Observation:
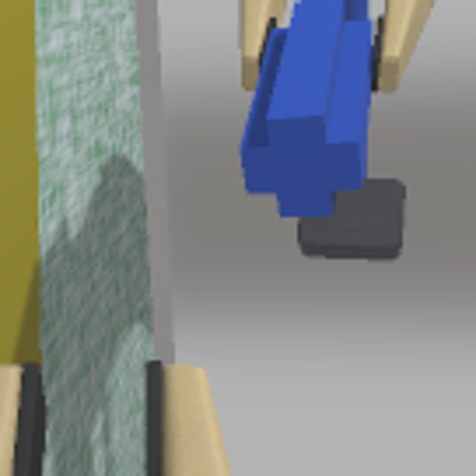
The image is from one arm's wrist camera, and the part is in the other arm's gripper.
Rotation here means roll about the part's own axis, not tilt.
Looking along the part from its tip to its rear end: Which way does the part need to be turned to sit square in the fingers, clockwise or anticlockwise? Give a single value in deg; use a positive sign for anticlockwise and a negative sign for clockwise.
-5
